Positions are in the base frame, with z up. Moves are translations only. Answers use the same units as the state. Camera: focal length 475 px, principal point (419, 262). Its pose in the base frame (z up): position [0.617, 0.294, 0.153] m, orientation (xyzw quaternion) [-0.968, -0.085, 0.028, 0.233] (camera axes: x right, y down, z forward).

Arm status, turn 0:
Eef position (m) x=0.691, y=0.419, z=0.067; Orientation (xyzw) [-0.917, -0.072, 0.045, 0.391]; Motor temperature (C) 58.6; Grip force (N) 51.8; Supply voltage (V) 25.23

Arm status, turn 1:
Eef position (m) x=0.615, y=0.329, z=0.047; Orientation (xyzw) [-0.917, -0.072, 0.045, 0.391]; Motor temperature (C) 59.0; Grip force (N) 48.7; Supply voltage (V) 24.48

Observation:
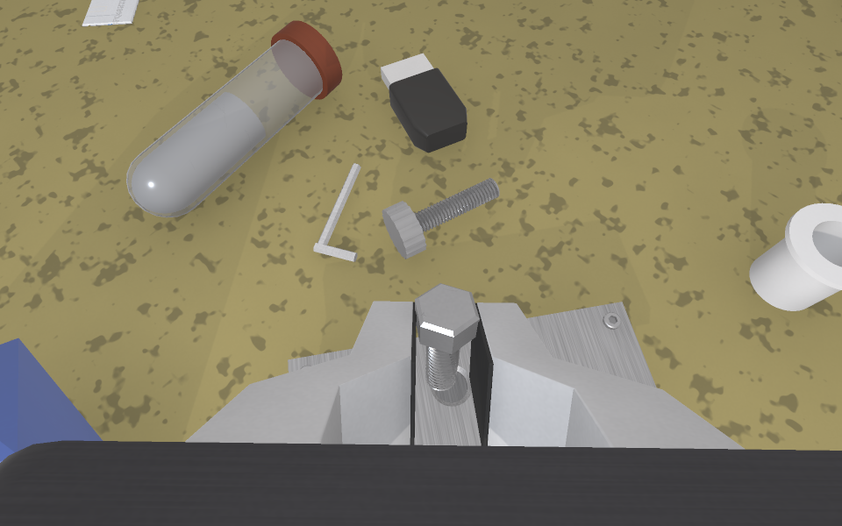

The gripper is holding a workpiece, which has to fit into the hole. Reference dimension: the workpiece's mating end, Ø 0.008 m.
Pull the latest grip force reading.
48.7 N
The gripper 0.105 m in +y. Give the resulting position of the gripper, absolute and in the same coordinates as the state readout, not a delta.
x=0.615, y=0.434, z=0.047
